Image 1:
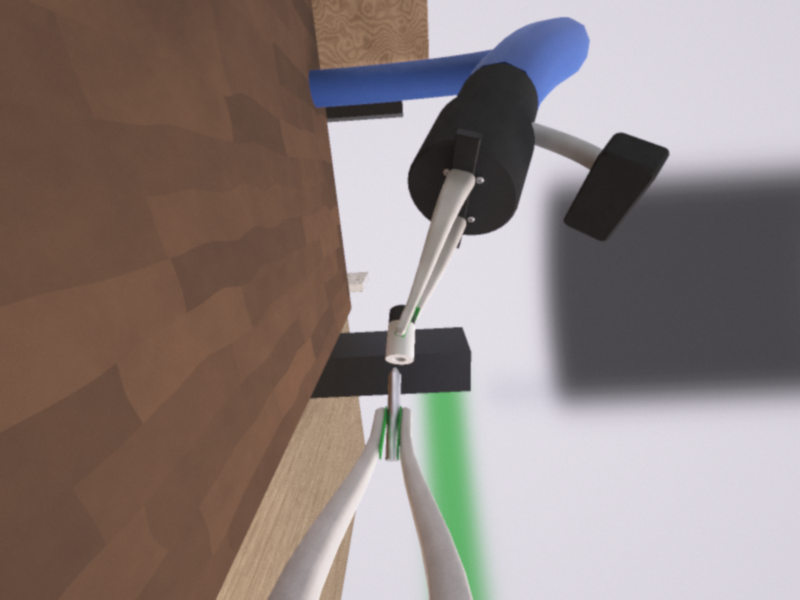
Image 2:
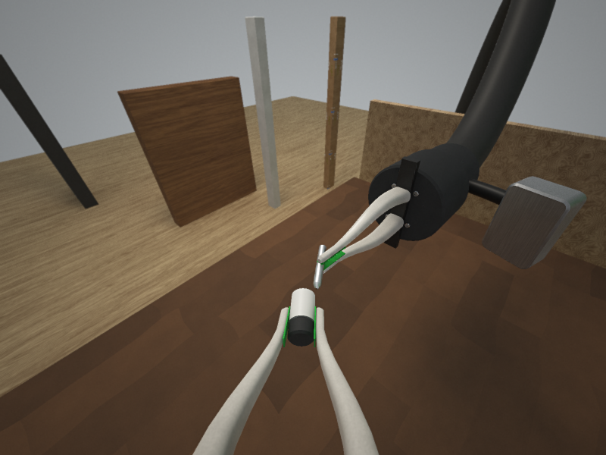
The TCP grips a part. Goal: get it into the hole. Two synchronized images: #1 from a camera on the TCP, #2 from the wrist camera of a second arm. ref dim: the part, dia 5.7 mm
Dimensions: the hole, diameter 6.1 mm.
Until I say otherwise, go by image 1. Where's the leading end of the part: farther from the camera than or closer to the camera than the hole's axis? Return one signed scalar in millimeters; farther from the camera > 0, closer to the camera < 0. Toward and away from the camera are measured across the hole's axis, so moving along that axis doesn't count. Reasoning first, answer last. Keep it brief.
Image 1: tip at (394, 368), hole at (399, 359)
Image 2: tip at (316, 288), hole at (303, 296)
Let g be the gap along the axis, d the offset away from image 1's camera, and s the offset to the right in image 1
s ≈ -1.9 mm
In image 1 it looks 4.1 mm out along the axis: 0.94 g + 0.33 d = 4.1
In image 2 it looks 8.0 mm across the axis (right is positive): -0.99 d - 0.15 s = 8.0
Solving: g = 7.1 mm, d = -7.8 mm
Answer: -7.8
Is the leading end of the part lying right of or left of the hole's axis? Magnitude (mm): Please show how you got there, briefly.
Tip at (394, 368), hole at (399, 359)
Gap along the axis ≈ 7.2 mm
Pushed straight in, it lands at (395, 353)
Its miss has a component of 3.9 px left
Scale that way ≈ 2.03 px/mm
Offset = 3.9 / 2.03 = 1.9 mm
Answer: 1.9 mm left
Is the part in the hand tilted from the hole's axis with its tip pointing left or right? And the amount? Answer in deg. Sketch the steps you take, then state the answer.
Tip at (394, 368)
30 mm back along its center line: (392, 434)
If it were straight, that would be at (390, 436)
The difference has a component of 2.5 px right
At about 2.37 px/mm, that's 2.5 / 2.37 = 1.1 mm
Its tail end leans asin(1.1 / 30) = 2° that way, so its tip points left
Answer: 2° left
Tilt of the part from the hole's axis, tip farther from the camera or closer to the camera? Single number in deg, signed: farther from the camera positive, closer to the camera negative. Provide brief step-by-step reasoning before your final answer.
If it were straight, the part would be seen about 72° from end-on
It's seen about 65° from end-on
Its tail end leans 72 - 65 = 7° closer to the camera, so its tip points farther from the camera
Answer: +7
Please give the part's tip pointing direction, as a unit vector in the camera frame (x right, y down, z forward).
[0.00, -0.81, 0.58]
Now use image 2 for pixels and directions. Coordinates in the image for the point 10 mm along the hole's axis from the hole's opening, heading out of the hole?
(304, 284)
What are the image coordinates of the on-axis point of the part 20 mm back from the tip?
(320, 266)
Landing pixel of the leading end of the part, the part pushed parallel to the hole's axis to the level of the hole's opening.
(316, 297)
